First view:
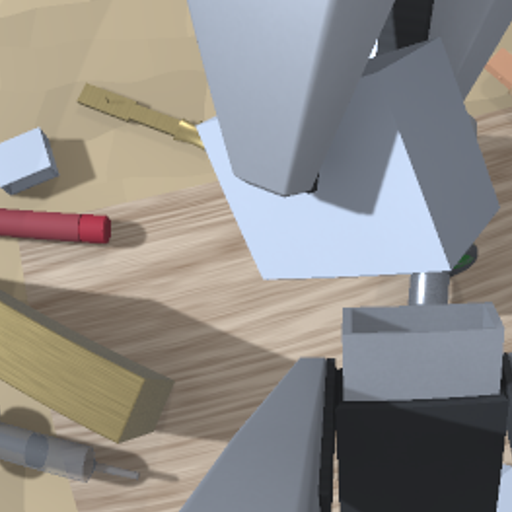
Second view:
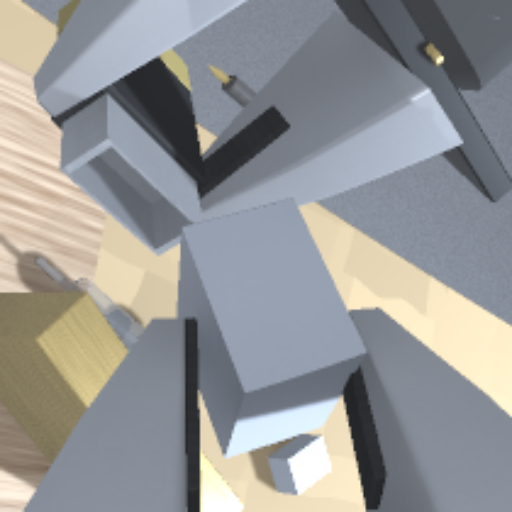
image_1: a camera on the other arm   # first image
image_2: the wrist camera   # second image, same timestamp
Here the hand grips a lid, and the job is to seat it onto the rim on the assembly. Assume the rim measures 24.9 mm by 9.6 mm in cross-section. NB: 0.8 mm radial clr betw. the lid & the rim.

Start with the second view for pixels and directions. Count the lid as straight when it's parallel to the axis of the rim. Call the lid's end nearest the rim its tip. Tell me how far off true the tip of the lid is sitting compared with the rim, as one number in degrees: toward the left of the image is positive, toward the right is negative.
11°
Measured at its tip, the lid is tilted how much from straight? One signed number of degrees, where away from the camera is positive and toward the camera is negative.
-17°
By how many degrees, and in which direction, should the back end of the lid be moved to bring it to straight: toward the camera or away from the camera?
17°, toward the camera
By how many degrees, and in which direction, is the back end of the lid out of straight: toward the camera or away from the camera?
17°, away from the camera
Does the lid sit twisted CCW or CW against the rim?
It sits twisted 35° CW.
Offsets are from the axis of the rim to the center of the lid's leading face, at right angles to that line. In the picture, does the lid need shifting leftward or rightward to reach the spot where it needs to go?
It needs shifting leftward.
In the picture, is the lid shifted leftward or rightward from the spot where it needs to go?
It's shifted rightward.
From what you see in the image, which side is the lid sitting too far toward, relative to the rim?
The right
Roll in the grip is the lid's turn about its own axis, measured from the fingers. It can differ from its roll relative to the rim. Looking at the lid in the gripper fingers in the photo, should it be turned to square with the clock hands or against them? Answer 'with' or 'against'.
against
